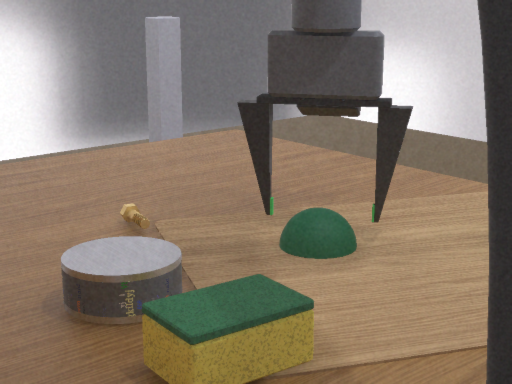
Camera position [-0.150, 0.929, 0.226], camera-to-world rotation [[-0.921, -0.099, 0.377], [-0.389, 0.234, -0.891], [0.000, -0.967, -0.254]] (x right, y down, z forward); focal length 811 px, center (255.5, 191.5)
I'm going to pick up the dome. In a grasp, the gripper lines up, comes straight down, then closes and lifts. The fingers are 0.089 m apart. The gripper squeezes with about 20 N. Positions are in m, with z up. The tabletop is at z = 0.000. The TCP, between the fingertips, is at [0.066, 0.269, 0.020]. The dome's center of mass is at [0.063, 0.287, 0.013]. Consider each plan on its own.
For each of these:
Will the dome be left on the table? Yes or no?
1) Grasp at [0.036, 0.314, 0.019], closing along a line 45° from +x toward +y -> Yes
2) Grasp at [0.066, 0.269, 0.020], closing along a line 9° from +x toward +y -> Yes
